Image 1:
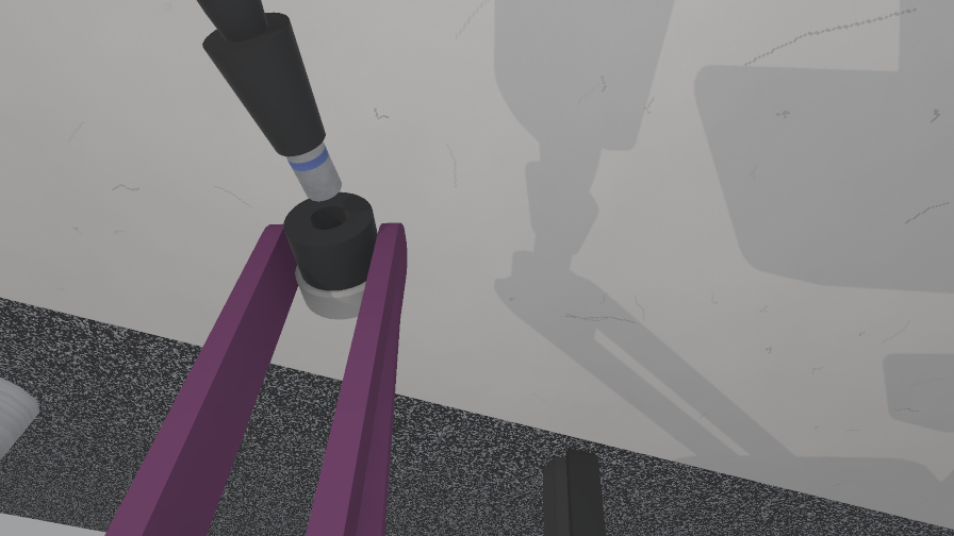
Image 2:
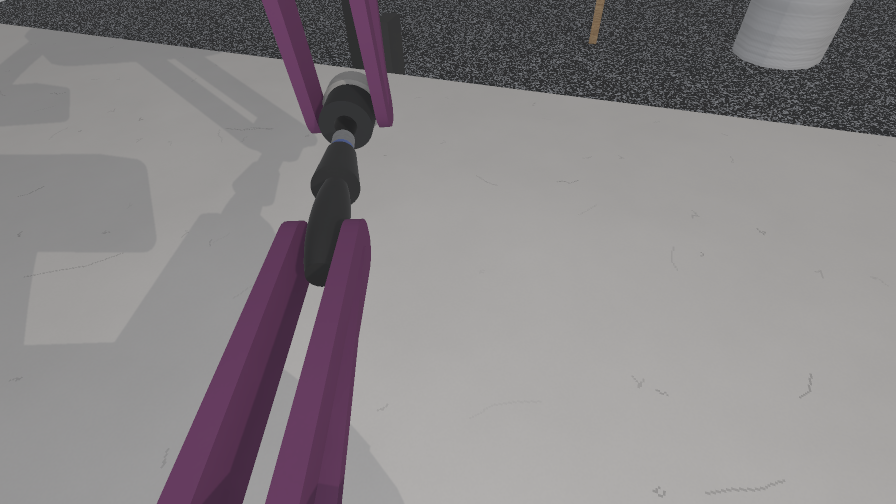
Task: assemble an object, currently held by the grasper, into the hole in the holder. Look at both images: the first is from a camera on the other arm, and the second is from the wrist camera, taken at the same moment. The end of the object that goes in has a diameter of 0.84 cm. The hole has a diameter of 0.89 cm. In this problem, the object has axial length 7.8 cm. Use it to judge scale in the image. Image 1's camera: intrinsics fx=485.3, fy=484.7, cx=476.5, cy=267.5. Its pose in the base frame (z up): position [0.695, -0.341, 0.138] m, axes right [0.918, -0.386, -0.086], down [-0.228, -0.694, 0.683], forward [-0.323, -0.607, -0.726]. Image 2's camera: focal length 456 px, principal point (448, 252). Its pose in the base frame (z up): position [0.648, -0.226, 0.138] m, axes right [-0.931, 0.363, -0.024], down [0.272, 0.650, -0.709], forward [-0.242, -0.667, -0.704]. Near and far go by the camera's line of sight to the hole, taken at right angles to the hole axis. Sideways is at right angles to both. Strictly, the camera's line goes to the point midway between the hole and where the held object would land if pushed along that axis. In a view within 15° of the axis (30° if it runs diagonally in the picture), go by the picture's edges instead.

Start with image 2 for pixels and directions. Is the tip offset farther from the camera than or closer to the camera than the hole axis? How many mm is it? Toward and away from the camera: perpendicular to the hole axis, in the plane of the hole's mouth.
2 mm farther
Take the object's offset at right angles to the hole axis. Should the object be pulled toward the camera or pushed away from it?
pulled
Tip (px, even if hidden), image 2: (343, 139)
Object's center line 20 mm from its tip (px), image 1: (286, 112)
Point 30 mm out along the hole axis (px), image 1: (292, 94)
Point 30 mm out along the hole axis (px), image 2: (330, 170)
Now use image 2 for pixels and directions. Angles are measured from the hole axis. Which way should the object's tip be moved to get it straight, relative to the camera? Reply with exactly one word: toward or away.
toward
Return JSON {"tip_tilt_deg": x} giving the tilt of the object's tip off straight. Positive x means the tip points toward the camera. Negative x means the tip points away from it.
{"tip_tilt_deg": -8}
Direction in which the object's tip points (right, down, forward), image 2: [-0.11, -0.61, 0.78]
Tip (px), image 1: (324, 189)
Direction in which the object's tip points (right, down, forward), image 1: [0.15, 0.65, 0.75]
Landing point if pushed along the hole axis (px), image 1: (331, 212)
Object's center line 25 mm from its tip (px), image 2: (338, 171)
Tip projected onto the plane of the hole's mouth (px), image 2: (346, 130)
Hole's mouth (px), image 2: (345, 126)
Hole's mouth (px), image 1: (328, 217)
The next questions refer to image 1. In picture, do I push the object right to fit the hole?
No
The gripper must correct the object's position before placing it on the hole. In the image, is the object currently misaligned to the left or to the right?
To the right
